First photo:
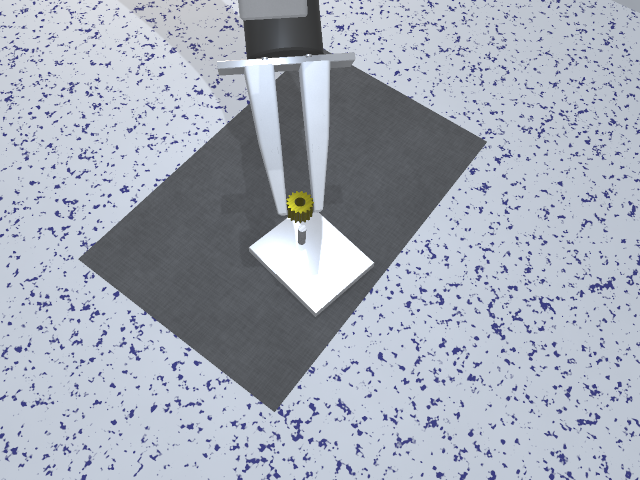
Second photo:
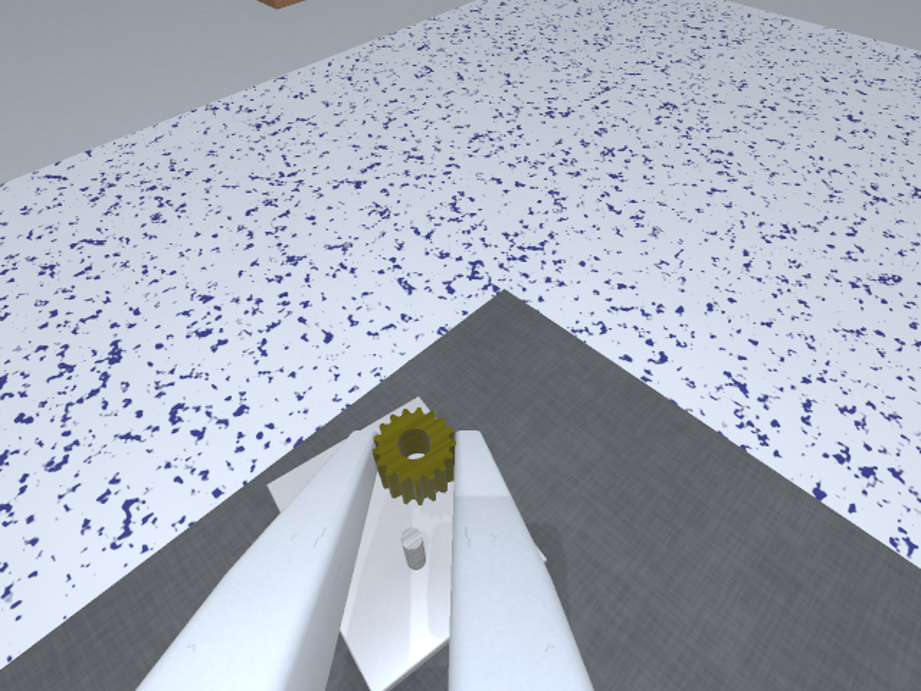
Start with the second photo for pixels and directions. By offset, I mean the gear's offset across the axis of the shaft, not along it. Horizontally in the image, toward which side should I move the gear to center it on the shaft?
The left.

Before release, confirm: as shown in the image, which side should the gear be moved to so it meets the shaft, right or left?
Left

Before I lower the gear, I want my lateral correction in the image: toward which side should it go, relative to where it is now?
The left.

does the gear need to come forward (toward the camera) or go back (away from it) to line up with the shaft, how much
forward, 5.9 mm

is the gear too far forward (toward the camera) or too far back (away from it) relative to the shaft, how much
too far back, 5.9 mm
